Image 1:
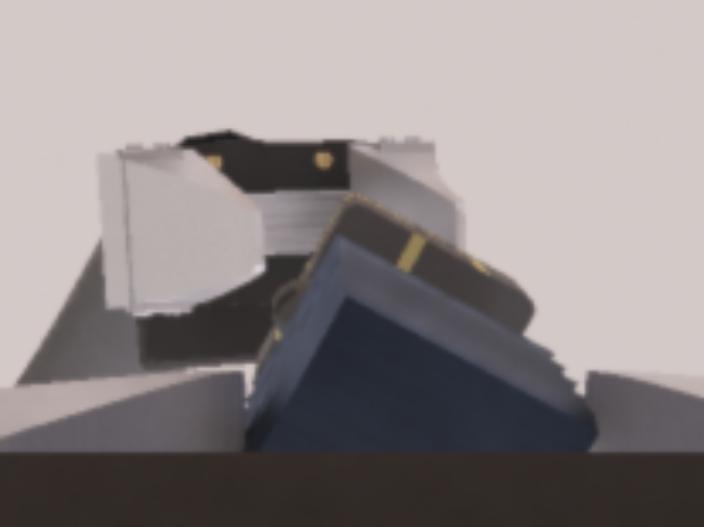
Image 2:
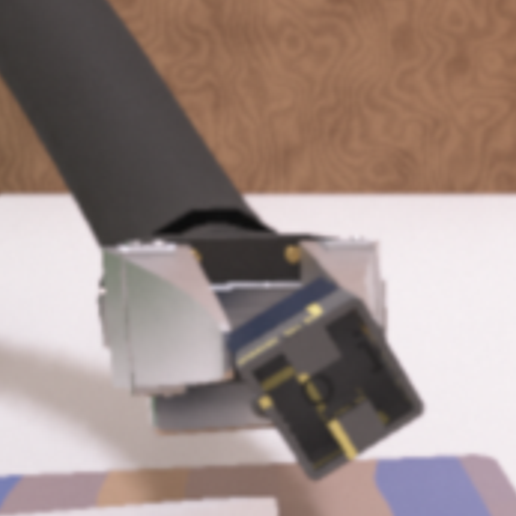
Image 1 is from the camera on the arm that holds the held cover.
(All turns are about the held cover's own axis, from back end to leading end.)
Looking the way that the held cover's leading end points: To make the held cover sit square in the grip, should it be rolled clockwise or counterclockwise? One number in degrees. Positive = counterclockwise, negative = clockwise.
+29
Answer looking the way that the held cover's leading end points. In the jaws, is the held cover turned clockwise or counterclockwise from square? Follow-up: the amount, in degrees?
29 degrees clockwise
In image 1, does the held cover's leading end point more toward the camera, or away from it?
Away
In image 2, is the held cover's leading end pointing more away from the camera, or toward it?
Toward
